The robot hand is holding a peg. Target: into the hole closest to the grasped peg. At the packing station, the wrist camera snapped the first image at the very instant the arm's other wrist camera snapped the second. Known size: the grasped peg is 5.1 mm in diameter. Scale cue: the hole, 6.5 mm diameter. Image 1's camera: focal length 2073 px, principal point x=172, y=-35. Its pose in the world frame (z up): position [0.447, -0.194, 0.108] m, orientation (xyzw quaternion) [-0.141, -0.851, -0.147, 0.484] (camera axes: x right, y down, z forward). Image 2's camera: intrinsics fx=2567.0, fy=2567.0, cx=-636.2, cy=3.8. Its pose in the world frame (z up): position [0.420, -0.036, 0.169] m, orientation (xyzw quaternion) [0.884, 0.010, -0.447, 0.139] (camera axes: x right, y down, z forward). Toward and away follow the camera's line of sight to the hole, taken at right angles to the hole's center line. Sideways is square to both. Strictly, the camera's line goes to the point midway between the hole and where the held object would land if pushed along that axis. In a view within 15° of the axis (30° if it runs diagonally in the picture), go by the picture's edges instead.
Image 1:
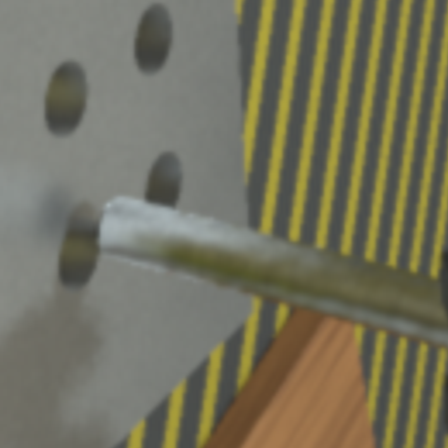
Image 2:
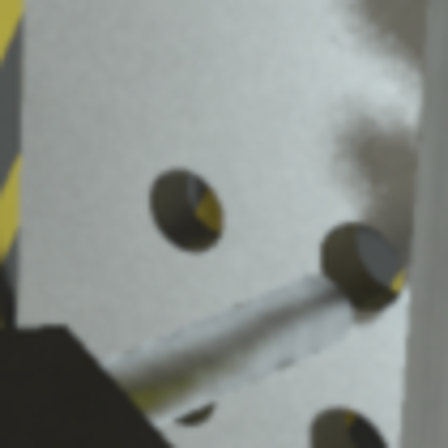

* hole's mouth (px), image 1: x=79, y=254
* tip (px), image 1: x=107, y=224
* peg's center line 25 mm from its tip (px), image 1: x=383, y=298
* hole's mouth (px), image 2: x=360, y=267
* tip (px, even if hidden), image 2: x=324, y=308
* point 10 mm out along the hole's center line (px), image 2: x=274, y=311
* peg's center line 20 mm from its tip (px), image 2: x=145, y=387
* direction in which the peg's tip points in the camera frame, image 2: [0.79, -0.18, 0.58]
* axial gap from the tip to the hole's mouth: 2 mm
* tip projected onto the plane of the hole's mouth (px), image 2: x=343, y=298
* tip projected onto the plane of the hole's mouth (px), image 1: x=84, y=219
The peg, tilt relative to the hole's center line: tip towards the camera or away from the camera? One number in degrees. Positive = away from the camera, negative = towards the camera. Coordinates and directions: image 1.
-1
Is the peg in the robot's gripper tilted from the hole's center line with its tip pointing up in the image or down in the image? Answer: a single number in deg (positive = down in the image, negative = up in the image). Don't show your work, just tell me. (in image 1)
-3
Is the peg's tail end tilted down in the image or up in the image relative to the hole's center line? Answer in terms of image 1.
down
